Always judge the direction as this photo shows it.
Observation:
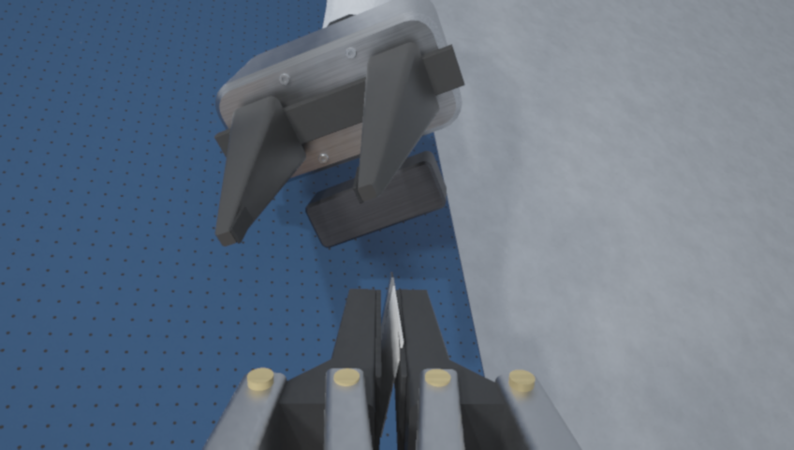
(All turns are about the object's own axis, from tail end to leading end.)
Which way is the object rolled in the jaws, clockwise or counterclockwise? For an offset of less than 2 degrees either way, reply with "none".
clockwise
